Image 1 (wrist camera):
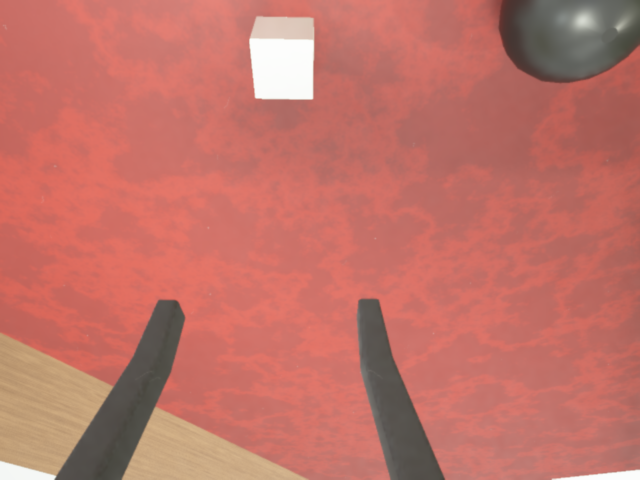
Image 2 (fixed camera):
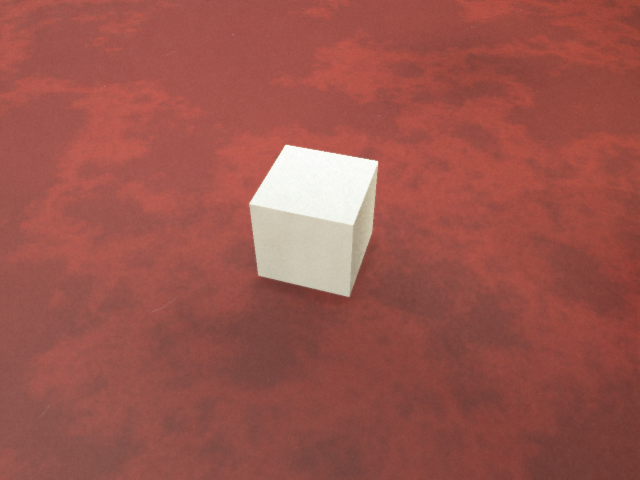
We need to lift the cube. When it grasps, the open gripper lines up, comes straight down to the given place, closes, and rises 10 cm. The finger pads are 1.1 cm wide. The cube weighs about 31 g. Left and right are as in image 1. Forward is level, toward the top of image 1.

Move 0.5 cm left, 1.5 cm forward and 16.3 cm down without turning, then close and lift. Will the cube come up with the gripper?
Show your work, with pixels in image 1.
Open fingertips: (233, 49) and (331, 48)
Their height above the table: 1.8 cm
Way in: clear.
The fingers overlap it by 1.5 cm from their tips.
Width at the pads: 3.2 cm
Once gripped, the pads press on it head-on.
Weight: about 31 g
Center of mass: (284, 58), 0.6 cm horizontally from the middle of where it's gripped
The pads can hold that.
Answer: Yes
